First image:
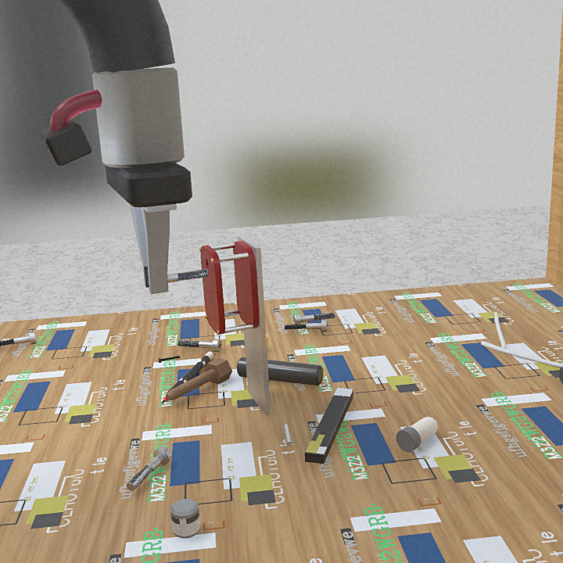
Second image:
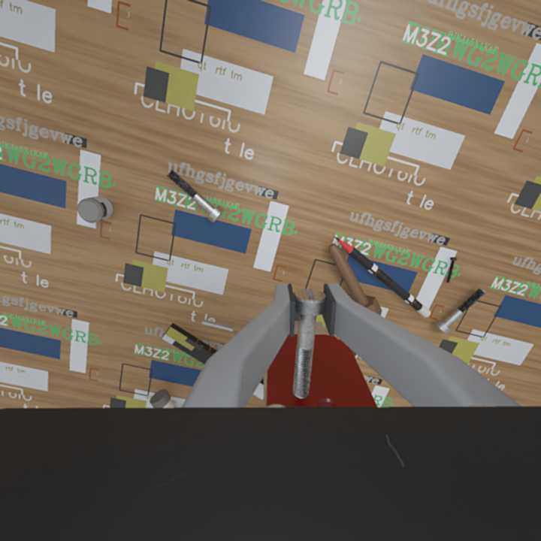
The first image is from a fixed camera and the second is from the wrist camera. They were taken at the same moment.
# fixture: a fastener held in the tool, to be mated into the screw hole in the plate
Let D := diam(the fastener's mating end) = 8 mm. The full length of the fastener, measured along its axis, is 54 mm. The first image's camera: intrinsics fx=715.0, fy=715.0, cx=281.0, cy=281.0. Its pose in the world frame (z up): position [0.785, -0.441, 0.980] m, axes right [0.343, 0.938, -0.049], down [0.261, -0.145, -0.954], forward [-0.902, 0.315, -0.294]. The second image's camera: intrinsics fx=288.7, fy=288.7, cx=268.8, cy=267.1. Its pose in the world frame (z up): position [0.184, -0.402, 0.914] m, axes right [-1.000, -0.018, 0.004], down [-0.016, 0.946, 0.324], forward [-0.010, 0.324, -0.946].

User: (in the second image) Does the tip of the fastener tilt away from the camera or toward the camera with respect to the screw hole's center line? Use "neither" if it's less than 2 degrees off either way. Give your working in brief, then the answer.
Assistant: If it were straight, the fastener would be seen about 48° from end-on
It's seen about 49° from end-on
Its back end leans 49 - 48 = 1° away from the camera, so its tip points toward the camera
Answer: neither

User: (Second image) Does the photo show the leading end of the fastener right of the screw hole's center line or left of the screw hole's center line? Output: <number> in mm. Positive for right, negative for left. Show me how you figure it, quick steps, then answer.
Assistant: Tip at [300, 392], screw hole at [327, 406]
Gap along the axis ≈ 3.2 mm
Pushed straight in, it lands at [300, 397]
Its miss has a component of 28.0 px left
Scale that way ≈ 2.06 px/mm
Offset = 28.0 / 2.06 = 13.6 mm
Answer: -13.6

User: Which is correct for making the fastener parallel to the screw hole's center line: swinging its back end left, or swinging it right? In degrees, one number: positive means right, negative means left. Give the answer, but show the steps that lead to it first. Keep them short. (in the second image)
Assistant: Tip at [300, 392]
50 mm back along its center line: [309, 301]
If it were straight, that would be at [306, 302]
The difference has a component of 2.4 px right
At about 2.27 px/mm, that's 2.4 / 2.27 = 1.1 mm
Its back end leans asin(1.1 / 50) = 1° that way, so its tip points left
Answer: -1

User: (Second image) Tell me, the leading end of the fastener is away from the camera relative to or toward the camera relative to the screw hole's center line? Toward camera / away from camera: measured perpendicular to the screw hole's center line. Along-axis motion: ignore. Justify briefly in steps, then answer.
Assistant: The second image: tip at [300, 392], screw hole at [327, 406]
The first image: tip at [207, 272], screw hole at [206, 263]
Let g be the gap along the axis, d the offset away from the second image's camera, and s the offset to the right in the second image
s ≈ -13.6 mm
In the second image it looks 3.4 mm out along the axis: 0.73 g + 0.69 d + 0.04 s = 3.4
In the first image it looks 8.5 mm across the axis (down is positive): 0.88 d - 0.47 s = 8.5
Solving: g = 3.1 mm, d = 2.4 mm
Answer: Away

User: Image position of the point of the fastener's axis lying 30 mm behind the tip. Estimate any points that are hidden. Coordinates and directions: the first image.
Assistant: [175, 277]

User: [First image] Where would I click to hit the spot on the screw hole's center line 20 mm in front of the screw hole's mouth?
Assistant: [185, 266]

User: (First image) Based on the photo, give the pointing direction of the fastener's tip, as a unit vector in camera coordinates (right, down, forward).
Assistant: [0.95, -0.15, 0.29]

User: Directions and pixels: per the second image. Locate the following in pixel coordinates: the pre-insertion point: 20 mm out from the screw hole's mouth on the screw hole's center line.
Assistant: [331, 372]

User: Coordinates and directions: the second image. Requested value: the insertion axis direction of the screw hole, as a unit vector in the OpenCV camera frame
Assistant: [-0.02, 0.95, 0.32]

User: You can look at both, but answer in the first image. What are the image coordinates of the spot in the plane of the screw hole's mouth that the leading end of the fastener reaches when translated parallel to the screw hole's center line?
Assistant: [210, 272]
